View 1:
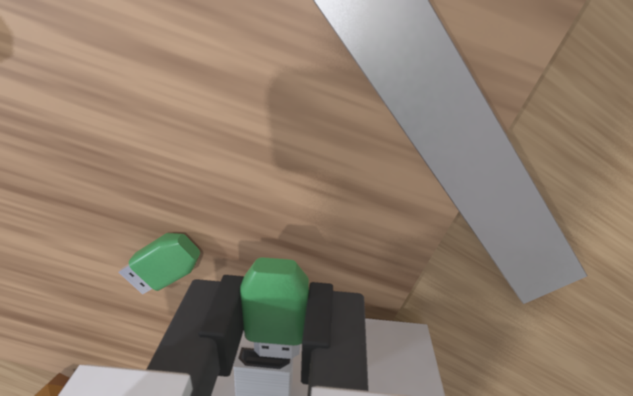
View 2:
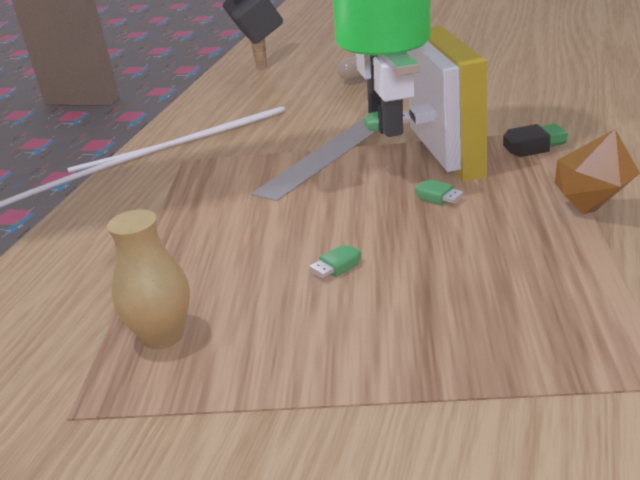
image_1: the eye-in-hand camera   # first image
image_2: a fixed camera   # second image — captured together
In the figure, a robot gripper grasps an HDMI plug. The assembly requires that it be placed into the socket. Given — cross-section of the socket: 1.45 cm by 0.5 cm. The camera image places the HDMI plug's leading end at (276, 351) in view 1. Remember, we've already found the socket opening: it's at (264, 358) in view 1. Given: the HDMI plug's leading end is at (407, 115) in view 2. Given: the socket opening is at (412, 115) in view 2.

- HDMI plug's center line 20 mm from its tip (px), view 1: (275, 303)
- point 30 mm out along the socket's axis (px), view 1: (264, 284)
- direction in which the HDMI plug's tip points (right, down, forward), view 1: [-0.03, 0.88, 0.47]
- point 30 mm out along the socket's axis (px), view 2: (374, 122)
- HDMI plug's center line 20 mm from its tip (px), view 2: (382, 120)
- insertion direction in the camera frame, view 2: [0.97, -0.20, 0.13]
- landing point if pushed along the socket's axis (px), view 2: (410, 115)
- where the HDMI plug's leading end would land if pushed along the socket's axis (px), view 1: (276, 357)
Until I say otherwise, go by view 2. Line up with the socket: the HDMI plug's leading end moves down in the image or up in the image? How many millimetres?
0.7 mm down
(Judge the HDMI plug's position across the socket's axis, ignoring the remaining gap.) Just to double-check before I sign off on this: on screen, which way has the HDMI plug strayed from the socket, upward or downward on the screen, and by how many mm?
Upward, 0.7 mm
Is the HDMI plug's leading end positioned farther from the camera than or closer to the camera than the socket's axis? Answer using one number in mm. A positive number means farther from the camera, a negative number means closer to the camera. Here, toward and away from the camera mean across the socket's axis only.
3.8
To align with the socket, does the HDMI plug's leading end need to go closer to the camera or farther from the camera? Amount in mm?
3.8 mm closer
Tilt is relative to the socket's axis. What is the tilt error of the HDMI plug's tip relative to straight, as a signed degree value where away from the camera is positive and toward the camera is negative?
+1.6°
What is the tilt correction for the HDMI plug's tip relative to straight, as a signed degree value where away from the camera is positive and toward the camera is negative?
-1.6°
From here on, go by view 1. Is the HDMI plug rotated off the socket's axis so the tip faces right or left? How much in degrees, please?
1.8 degrees right
